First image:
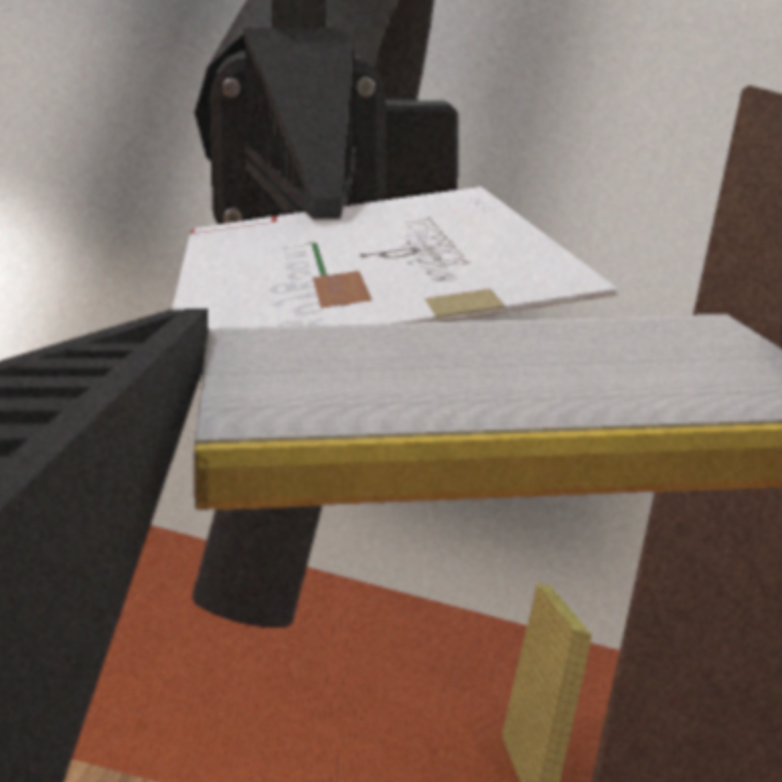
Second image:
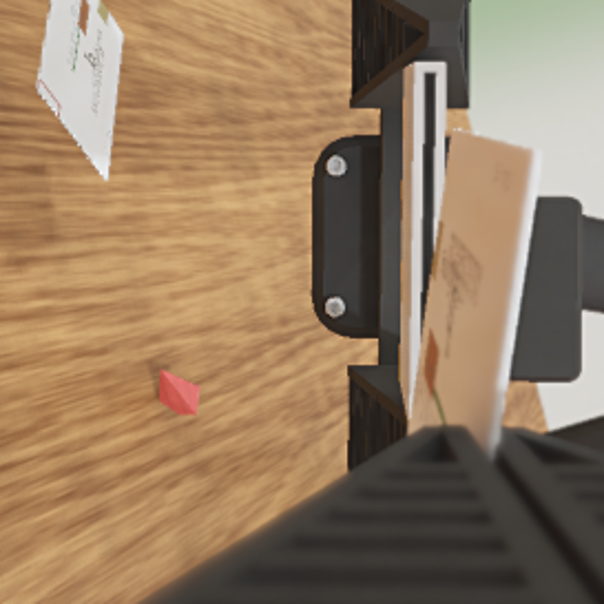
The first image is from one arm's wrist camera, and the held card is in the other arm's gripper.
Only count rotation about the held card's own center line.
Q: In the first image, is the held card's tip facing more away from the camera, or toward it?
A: toward

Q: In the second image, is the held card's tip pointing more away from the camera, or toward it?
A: away

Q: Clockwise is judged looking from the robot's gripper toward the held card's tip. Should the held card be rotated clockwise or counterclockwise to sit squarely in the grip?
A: counterclockwise

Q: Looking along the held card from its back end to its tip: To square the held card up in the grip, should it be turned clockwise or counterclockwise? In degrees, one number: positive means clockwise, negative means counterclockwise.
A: -7
